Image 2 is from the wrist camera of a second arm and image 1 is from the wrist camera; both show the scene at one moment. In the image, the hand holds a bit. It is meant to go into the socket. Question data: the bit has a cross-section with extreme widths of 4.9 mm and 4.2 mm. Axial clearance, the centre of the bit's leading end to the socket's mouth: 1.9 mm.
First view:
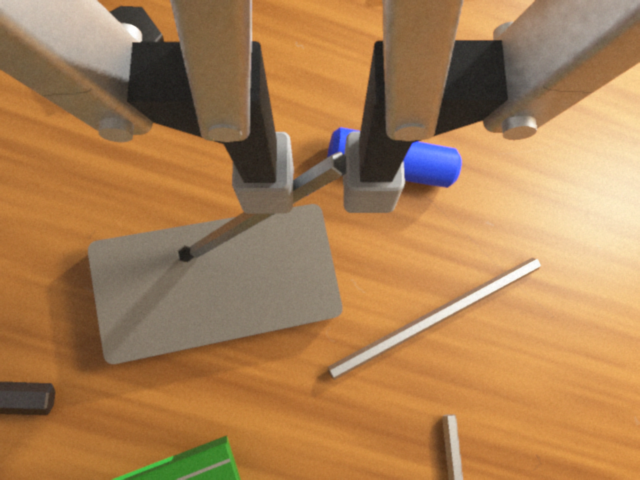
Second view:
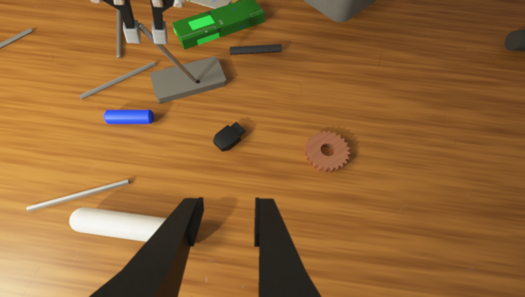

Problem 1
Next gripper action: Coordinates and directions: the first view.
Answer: Swing the bit's top 21 deg left and 3 deg down in the image, pivoting on its tip. Twist it 12 deg counterclockwise, as seen from its top. Move the bit 3.4 mm left and 0.9 mm down in the image. Then slide it straight in.
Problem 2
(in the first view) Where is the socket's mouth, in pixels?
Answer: (185,254)
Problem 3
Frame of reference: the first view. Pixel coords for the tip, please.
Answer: (196,250)
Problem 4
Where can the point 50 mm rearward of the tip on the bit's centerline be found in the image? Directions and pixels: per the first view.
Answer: (263,210)
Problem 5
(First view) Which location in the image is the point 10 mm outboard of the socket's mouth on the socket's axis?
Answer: (183,249)
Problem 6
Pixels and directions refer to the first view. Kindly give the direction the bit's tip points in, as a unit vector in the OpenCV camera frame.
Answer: [-0.51, 0.21, 0.84]
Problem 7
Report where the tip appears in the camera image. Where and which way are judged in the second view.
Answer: (194,81)
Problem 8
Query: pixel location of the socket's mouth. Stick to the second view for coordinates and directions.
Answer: (198,81)
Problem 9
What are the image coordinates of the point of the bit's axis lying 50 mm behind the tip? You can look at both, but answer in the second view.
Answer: (165,51)
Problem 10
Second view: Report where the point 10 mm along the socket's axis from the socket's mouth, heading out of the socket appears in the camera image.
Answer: (196,75)
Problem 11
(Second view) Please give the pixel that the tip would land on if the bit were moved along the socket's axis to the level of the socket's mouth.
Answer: (194,82)
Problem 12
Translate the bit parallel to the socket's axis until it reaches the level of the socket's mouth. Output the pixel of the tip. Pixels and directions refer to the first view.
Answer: (196,251)
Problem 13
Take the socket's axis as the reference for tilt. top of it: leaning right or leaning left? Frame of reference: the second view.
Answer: left
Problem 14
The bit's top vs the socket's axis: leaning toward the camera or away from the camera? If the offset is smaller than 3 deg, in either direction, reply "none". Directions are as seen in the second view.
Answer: none
